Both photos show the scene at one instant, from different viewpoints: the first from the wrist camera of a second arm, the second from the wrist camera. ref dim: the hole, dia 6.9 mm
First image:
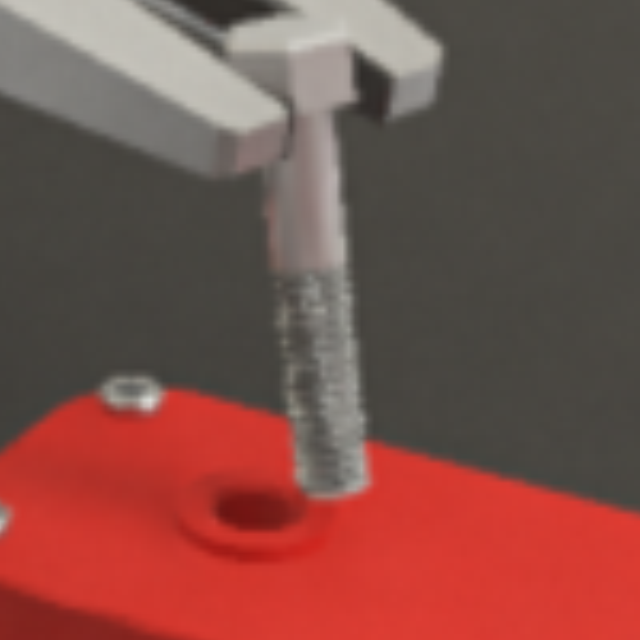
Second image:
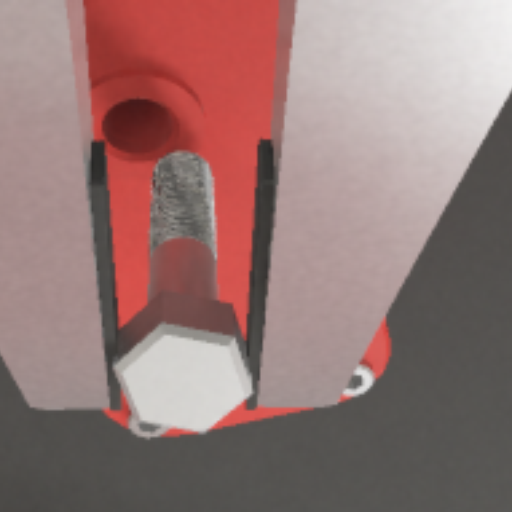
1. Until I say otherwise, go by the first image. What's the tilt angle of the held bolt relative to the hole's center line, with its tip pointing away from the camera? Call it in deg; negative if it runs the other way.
-7
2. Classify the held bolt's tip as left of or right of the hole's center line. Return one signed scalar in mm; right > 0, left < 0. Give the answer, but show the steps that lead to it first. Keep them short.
Tip at (332, 486), hole at (256, 506)
Gap along the axis ≈ 2.2 mm
Pushed straight in, it lands at (331, 509)
Its miss has a component of 74.9 px right
Scale that way ≈ 12.35 px/mm
Offset = 74.9 / 12.35 = 6.1 mm
Final answer: 6.1
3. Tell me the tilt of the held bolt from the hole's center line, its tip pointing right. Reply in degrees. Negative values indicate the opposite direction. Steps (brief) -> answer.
Tip at (332, 486)
30 mm back along its center line: (295, 127)
If it were straight, that would be at (352, 141)
The difference has a component of 57.7 px left
At about 13.01 px/mm, that's 57.7 / 13.01 = 4.4 mm
Its tail end leans asin(4.4 / 30) = 8° that way, so its tip points right
Final answer: 8
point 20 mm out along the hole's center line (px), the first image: (266, 283)
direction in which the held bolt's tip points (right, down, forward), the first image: [0.07, 0.96, 0.26]
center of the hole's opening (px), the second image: (137, 130)
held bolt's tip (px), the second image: (182, 175)
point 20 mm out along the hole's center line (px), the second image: (136, 253)
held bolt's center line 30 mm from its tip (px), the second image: (183, 329)
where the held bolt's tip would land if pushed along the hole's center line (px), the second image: (181, 163)
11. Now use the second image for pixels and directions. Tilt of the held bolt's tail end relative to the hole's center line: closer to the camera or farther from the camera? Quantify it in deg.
closer, 11°
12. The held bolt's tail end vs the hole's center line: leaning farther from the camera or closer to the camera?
closer
